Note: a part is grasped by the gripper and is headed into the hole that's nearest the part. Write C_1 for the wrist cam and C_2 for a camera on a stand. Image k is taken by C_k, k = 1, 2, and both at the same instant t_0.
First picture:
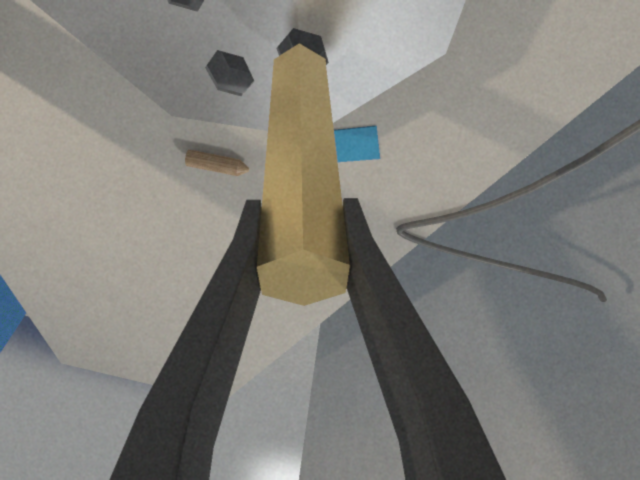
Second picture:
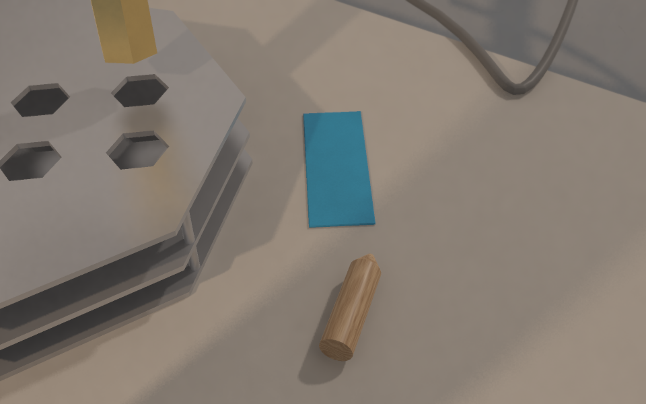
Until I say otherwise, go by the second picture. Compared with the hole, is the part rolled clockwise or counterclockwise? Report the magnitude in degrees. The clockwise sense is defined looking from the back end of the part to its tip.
19° clockwise
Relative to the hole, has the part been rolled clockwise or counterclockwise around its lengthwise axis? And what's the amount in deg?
19° clockwise
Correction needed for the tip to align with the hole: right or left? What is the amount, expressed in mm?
0.8 mm right
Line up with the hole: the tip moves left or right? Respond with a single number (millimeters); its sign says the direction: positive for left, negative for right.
-0.8
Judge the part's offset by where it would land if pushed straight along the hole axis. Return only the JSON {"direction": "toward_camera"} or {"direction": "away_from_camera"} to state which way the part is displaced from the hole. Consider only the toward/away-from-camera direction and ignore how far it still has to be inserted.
{"direction": "away_from_camera"}
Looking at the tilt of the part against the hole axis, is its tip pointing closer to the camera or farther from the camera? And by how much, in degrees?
11° closer
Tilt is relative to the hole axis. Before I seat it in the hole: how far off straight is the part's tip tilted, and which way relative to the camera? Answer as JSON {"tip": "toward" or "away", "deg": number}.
{"tip": "toward", "deg": 11}
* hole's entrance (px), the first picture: [302, 55]
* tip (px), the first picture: [299, 73]
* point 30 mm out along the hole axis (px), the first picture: [293, 86]
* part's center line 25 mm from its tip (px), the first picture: [300, 99]
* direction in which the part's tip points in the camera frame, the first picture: [-0.03, -0.76, 0.64]
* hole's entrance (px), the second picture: [140, 90]
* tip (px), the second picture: [129, 52]
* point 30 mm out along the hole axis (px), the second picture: [128, 40]
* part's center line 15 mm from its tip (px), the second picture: [123, 23]
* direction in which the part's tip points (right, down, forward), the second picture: [0.05, 0.81, 0.58]
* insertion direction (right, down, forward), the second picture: [0.01, 0.69, 0.72]
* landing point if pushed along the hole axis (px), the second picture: [137, 87]
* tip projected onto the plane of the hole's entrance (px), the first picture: [306, 52]
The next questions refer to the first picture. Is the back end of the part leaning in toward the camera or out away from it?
toward
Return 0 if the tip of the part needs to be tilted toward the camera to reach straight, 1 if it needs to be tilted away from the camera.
0
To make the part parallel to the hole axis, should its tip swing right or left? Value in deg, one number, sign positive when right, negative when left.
8
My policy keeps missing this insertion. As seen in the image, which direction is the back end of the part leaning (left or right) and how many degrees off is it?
Right, 8 degrees
